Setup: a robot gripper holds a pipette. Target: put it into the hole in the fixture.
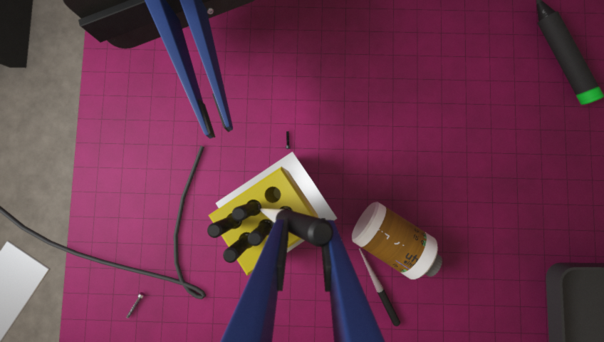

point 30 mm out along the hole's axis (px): (265, 196)
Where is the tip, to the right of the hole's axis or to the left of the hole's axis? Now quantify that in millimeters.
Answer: left, 3.1 mm
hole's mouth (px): (272, 194)
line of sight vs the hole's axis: 8°
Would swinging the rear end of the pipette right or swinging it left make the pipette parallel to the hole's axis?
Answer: left
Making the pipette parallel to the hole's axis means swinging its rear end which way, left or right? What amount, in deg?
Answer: left, 21°
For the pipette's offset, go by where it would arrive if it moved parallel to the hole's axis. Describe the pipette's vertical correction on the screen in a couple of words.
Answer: Move it up
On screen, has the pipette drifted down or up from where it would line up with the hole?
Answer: Down
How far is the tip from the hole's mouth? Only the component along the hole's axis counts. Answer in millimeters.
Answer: Hard to tell when looking along the axis: about 12 to 30 mm. A look from the side would settle it.
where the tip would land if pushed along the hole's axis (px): (267, 206)
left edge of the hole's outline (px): (264, 194)
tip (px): (261, 209)
